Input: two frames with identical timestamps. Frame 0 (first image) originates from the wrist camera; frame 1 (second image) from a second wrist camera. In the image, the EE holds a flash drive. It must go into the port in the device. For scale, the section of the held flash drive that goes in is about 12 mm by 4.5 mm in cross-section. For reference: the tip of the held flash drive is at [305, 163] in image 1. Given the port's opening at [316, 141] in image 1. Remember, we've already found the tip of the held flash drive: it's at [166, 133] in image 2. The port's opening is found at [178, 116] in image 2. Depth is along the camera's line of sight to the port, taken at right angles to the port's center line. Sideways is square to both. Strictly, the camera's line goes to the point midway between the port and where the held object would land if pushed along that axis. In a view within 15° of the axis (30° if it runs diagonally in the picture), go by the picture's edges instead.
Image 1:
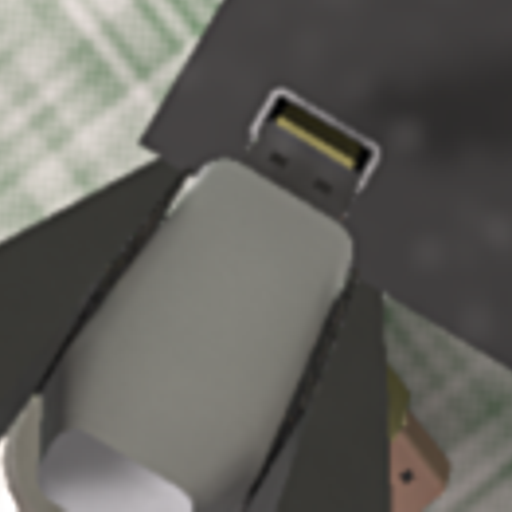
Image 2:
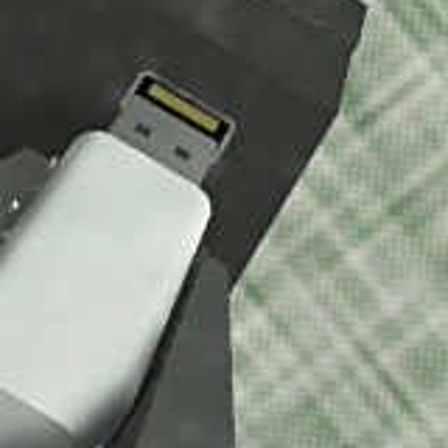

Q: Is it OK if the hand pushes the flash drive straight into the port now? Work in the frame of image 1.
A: Yes. It's lined up and straight, so push it straight in.
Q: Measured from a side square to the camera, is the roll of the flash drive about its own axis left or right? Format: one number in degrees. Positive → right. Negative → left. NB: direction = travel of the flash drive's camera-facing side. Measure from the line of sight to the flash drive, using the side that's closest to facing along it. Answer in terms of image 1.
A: 1
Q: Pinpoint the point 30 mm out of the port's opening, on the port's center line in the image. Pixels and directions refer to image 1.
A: [215, 318]
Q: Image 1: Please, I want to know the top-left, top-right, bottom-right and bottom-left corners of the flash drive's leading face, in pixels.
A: [269, 116], [364, 174], [342, 211], [247, 152]
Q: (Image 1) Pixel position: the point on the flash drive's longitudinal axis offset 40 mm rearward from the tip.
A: [142, 446]
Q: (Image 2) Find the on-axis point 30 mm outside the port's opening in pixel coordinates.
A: [92, 270]
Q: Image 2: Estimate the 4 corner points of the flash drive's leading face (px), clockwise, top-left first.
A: [133, 92], [219, 142], [200, 174], [114, 123]
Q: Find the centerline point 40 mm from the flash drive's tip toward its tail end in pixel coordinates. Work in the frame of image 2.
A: [27, 385]
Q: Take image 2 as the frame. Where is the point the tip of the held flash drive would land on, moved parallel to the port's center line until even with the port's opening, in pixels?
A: [176, 115]
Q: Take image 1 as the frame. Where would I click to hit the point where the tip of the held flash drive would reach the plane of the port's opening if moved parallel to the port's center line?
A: [317, 143]
